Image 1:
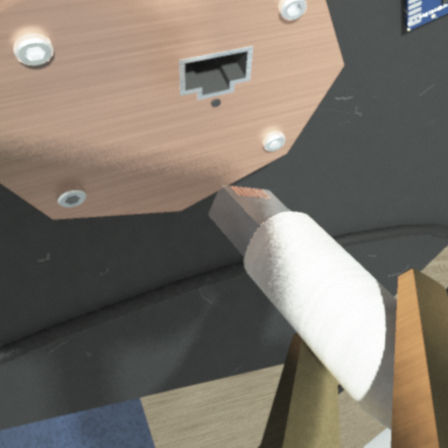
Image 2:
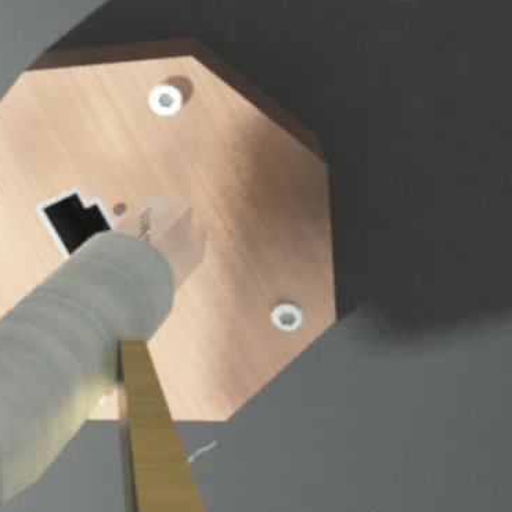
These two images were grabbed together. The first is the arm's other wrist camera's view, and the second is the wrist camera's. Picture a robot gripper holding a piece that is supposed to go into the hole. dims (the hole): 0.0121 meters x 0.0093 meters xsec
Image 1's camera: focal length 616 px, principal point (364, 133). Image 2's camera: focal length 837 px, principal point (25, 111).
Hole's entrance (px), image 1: (216, 70)
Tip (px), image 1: (238, 201)
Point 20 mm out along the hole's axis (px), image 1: (257, 147)
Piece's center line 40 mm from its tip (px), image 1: (362, 333)
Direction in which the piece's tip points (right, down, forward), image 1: [-0.61, -0.43, 0.66]
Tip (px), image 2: (171, 233)
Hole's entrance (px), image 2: (75, 229)
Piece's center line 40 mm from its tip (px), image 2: (32, 378)
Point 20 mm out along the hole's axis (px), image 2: (55, 281)
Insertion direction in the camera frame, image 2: [0.22, -0.27, 0.94]
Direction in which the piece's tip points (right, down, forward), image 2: [0.53, -0.29, 0.80]
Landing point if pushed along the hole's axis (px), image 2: (176, 191)
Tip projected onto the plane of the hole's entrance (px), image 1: (208, 138)
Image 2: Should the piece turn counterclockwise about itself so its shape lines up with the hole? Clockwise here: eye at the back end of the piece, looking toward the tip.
Yes
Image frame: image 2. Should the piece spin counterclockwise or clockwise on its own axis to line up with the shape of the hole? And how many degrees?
Counterclockwise, 30 deg
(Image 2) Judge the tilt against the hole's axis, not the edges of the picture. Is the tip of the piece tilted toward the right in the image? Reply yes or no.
yes
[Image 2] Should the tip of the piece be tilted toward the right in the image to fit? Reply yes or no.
no
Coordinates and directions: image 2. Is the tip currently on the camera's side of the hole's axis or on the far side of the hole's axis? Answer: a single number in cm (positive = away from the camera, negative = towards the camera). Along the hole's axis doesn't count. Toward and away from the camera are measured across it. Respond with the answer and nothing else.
-1.2
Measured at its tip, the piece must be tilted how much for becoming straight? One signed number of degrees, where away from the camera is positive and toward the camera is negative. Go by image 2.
+8°
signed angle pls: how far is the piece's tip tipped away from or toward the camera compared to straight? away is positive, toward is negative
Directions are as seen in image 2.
-8°
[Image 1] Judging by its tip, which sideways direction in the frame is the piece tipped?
Left
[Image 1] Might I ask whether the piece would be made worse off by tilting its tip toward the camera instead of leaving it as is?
No
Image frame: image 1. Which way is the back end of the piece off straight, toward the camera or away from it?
Toward the camera, by 16°.
